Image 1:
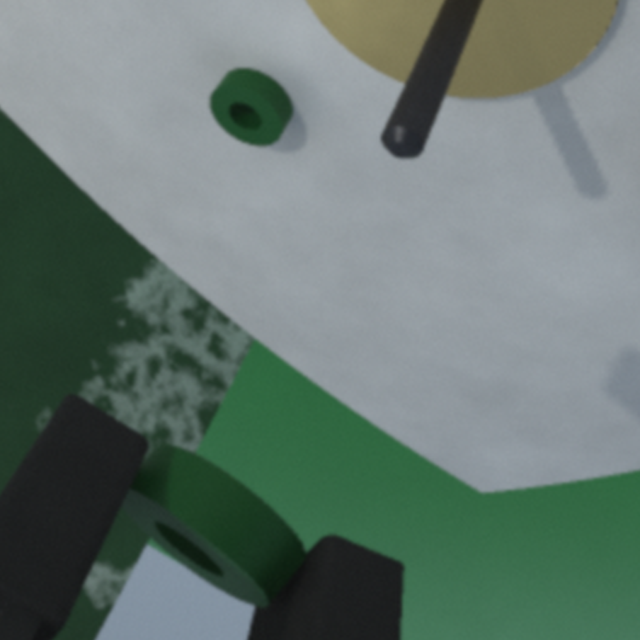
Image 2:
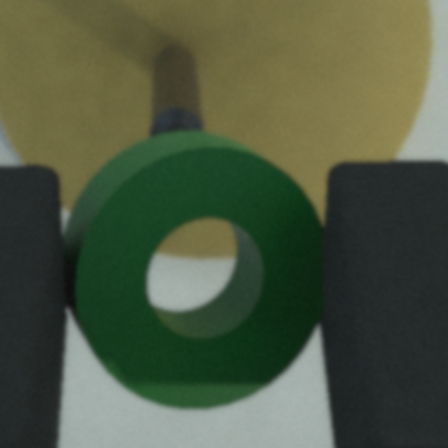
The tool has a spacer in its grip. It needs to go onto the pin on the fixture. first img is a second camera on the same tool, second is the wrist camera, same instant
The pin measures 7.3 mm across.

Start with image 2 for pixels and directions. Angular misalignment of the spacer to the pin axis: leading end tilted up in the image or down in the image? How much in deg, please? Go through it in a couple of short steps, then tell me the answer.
Leading end at (182, 254)
10 mm back along its center line: (212, 285)
If it were straight, that would be at (183, 290)
The difference has a component of 3.4 px up in the image
At about 12.02 px/mm, that's 3.4 / 12.02 = 0.3 mm
Its back end leans asin(0.3 / 10) = 2° that way, so its leading end points down in the image
So: Down, 2 deg

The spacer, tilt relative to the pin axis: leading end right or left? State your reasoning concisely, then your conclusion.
Leading end at (182, 254)
10 mm back along its center line: (212, 285)
If it were straight, that would be at (183, 290)
The difference has a component of 29.5 px right
At about 12.21 px/mm, that's 29.5 / 12.21 = 2.4 mm
Its back end leans asin(2.4 / 10) = 14° that way, so its leading end points left
So: Left

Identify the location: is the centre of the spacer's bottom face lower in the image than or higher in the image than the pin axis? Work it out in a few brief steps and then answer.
Leading end at (182, 254), pin at (177, 137)
Gap along the axis ≈ 63.2 mm
Pushed straight on, it lands at (177, 113)
Its miss has a component of 24.9 px up in the image
Scale that way ≈ 7.54 px/mm
Offset = 24.9 / 7.54 = 3.3 mm
So: Higher

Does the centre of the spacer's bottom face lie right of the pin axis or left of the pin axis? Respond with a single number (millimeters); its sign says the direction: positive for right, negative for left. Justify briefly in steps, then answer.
Leading end at (182, 254), pin at (177, 137)
Gap along the axis ≈ 63.2 mm
Pushed straight on, it lands at (177, 113)
Its miss has a component of 0.5 px right
Scale that way ≈ 7.62 px/mm
Offset = 0.5 / 7.62 = 0.1 mm
So: 0.1
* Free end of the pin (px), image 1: (399, 150)
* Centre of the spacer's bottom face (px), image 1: (229, 504)
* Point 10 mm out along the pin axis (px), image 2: (177, 155)
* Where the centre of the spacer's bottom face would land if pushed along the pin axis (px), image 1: (389, 159)
